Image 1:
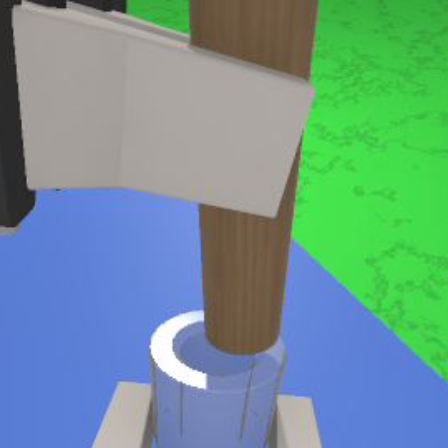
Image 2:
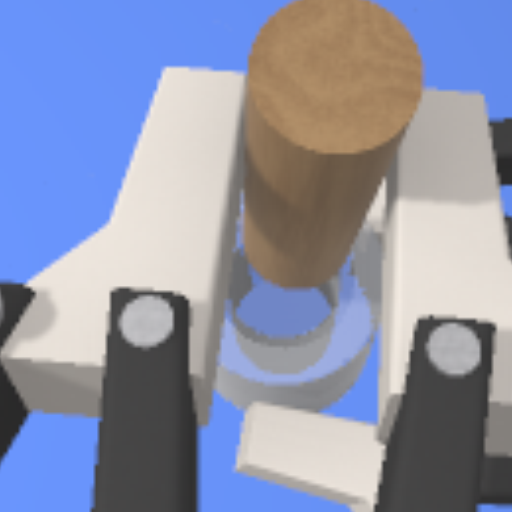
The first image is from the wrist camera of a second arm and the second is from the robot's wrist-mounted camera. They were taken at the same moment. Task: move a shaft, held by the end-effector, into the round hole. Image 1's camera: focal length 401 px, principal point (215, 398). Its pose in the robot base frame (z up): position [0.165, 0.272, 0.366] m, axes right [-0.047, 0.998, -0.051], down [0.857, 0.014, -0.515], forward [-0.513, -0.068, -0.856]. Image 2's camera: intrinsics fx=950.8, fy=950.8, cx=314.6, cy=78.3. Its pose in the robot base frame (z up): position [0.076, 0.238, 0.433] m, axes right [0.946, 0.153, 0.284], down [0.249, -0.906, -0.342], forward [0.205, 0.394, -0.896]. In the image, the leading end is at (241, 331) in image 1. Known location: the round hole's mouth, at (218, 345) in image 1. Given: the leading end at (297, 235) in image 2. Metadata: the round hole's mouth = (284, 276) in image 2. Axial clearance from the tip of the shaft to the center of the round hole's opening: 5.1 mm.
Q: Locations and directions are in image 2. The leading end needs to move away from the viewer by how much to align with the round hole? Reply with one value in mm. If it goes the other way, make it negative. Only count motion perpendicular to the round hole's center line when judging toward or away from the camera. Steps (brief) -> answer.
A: Image 2: leading end at (297, 235), round hole at (284, 276)
Image 1: leading end at (241, 331), round hole at (218, 345)
Let g be the gap along the axis, d the offset away from image 2's camera, and s the offset to the right in image 2
s ≈ 1.8 mm
In image 2 it looks 5.9 mm out along the axis: 0.29 g + 0.96 d - 0.02 s = 5.9
In image 1 it looks 3.4 mm out along the axis: 0.81 g + 0.08 d - 0.58 s = 3.4
Solving: g = 5.0 mm, d = 4.7 mm
Answer: -4.7
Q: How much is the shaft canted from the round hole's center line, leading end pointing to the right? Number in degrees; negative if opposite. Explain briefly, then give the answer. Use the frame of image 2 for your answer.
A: Leading end at (297, 235)
50 mm back along its center line: (327, 107)
If it were straight, that would be at (303, 68)
The difference has a component of 24.6 px to the right
At about 9.97 px/mm, that's 24.6 / 9.97 = 2.5 mm
Its back end leans asin(2.5 / 50) = 3° that way, so its leading end points to the left
Answer: -3
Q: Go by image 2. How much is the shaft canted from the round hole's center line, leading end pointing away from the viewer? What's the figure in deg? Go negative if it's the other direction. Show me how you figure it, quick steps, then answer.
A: If it were straight, the shaft would be seen about 19° from end-on
It's seen about 15° from end-on
Its back end leans 19 - 15 = 4° toward the viewer, so its leading end points away from the viewer
Answer: +4
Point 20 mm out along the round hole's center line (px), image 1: (224, 260)
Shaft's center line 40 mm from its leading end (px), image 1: (249, 106)
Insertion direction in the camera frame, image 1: [-0.06, 0.73, 0.69]
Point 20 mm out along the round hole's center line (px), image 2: (284, 230)
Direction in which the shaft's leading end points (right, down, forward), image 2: [-0.08, 0.40, 0.91]
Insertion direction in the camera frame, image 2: [-0.03, 0.48, 0.88]
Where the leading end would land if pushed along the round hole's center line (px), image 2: (296, 246)
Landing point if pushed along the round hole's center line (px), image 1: (239, 350)
